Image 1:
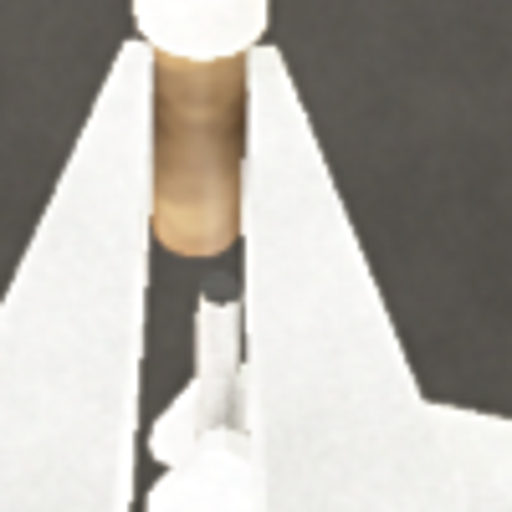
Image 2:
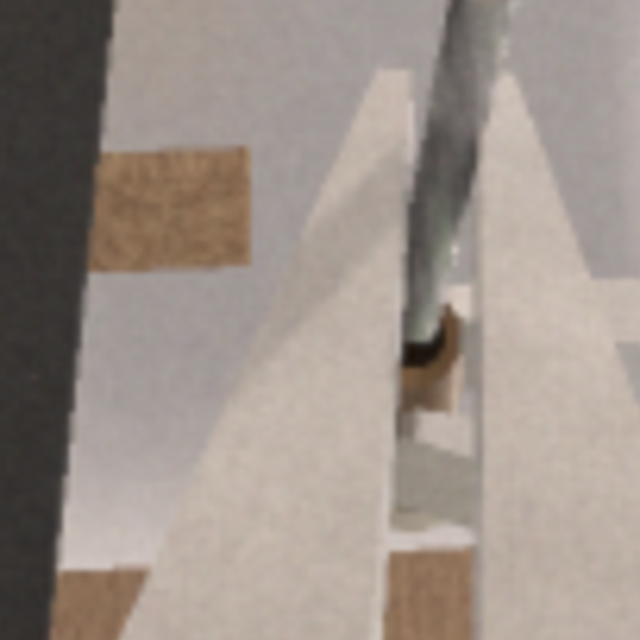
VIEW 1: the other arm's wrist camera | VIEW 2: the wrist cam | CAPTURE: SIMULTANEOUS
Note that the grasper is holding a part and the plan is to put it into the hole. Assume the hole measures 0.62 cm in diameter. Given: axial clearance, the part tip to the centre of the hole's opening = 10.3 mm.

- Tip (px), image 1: (220, 288)
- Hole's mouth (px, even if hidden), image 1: (196, 219)
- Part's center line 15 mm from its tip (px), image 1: (217, 391)
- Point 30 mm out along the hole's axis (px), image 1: (192, 405)
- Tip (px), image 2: (413, 317)
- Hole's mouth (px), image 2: (413, 336)
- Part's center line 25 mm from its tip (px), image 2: (442, 183)
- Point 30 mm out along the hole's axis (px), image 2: (415, 181)
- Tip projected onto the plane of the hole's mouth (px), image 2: (413, 365)
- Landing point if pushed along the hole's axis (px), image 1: (223, 220)
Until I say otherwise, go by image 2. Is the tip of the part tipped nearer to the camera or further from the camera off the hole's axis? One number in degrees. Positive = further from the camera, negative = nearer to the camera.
0
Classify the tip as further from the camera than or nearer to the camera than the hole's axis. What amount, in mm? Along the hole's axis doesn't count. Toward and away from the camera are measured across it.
2.8 mm nearer
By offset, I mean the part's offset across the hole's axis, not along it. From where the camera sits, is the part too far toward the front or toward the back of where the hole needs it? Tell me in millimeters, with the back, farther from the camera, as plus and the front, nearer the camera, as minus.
-2.8 mm
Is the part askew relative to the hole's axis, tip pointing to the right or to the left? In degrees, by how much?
5° left
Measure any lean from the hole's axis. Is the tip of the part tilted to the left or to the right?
The tip is tilted to the left.
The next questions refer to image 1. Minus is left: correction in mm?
-2.8 mm
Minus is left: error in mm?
2.8 mm
